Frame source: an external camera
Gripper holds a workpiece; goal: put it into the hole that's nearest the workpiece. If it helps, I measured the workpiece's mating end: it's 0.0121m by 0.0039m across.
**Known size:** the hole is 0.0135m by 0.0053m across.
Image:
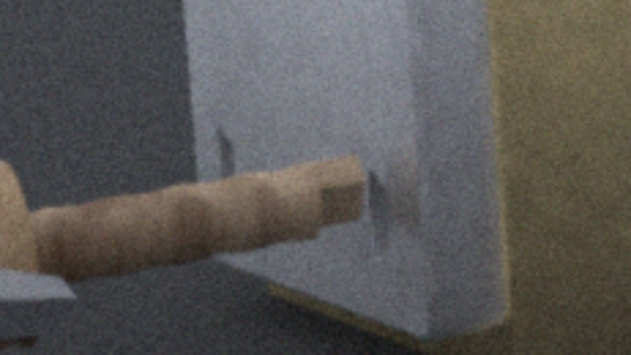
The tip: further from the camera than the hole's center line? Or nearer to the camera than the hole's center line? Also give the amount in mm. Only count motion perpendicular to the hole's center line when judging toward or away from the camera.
nearer, 0.7 mm

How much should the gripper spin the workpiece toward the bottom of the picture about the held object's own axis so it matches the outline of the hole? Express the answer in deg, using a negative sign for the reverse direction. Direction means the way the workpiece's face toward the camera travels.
-29

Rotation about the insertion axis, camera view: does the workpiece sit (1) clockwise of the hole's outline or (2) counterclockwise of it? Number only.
1

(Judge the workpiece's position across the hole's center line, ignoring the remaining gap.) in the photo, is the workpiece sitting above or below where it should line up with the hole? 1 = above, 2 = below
1

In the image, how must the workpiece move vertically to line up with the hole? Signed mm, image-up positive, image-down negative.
-4.1 mm

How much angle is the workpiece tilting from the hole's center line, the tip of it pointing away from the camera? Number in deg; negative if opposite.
-8

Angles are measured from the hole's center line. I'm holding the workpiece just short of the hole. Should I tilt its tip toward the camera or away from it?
Away from the camera.
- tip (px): (358, 192)
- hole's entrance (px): (379, 216)
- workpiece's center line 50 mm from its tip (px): (25, 253)
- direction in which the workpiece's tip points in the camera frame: [0.88, -0.15, 0.45]
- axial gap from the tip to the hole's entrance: 3.0 mm
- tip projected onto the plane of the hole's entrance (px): (376, 189)
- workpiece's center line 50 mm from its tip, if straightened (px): (40, 251)
